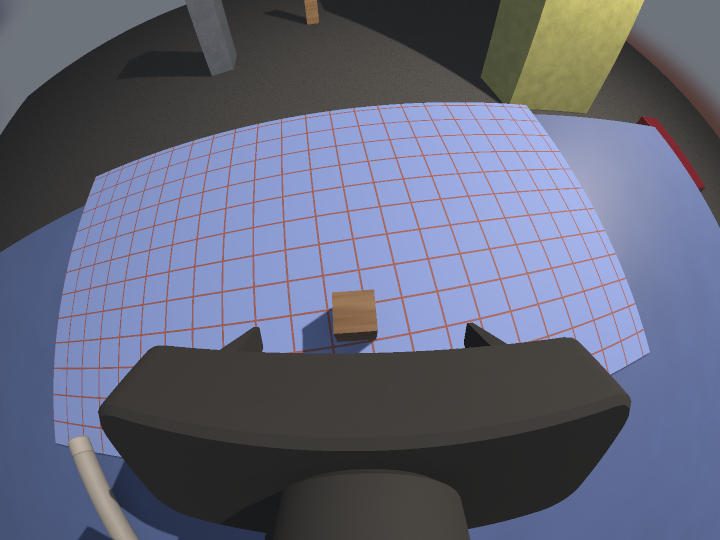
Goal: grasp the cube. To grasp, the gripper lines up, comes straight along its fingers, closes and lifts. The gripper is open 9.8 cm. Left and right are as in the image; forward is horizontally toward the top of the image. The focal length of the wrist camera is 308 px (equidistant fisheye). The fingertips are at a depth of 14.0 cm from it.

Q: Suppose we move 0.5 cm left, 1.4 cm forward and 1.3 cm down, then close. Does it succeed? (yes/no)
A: yes
